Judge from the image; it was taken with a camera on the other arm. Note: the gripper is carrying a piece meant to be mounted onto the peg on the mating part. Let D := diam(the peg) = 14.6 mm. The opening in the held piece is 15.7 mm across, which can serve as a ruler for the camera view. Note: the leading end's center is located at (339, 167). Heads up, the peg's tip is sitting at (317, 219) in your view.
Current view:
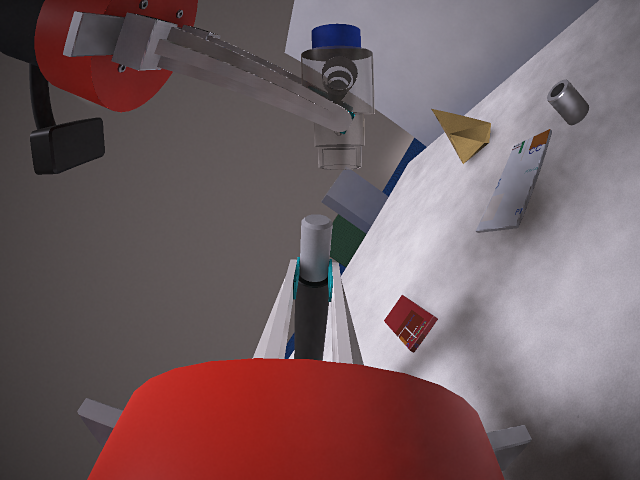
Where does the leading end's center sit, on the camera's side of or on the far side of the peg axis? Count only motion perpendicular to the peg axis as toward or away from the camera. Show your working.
Leading end at (339, 167), peg at (317, 219)
Gap along the axis ≈ 23.6 mm
Pushed straight on, it lands at (335, 213)
Its miss has a component of 7.2 px away from the camera
Scale that way ≈ 0.9 px/mm
Offset = 7.2 / 0.9 = 8.0 mm
Answer: Far side

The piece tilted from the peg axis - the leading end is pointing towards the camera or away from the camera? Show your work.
If it were straight, the piece would be seen about 74° from end-on
It's seen about 83° from end-on
Its tail end leans 83 - 74 = 9° away from the camera, so its leading end points towards the camera
Answer: Towards

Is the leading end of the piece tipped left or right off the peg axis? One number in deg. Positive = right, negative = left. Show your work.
Leading end at (339, 167)
50 mm back along its center line: (337, 58)
If it were straight, that would be at (349, 56)
The difference has a component of 11.8 px left
At about 2.33 px/mm, that's 11.8 / 2.33 = 5.1 mm
Its tail end leans asin(5.1 / 50) = 6° that way, so its leading end points right
Answer: 6

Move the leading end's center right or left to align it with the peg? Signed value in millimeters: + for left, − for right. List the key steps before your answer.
Leading end at (339, 167), peg at (317, 219)
Gap along the axis ≈ 23.6 mm
Pushed straight on, it lands at (335, 213)
Its miss has a component of 18.0 px right
Scale that way ≈ 2.12 px/mm
Offset = 18.0 / 2.12 = 8.5 mm
Answer: 8.5

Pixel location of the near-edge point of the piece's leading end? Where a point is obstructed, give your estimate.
(340, 170)

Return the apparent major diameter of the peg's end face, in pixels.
25 px

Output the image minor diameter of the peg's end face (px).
11 px

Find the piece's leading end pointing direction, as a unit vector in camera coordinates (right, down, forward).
[0.03, 0.93, 0.36]
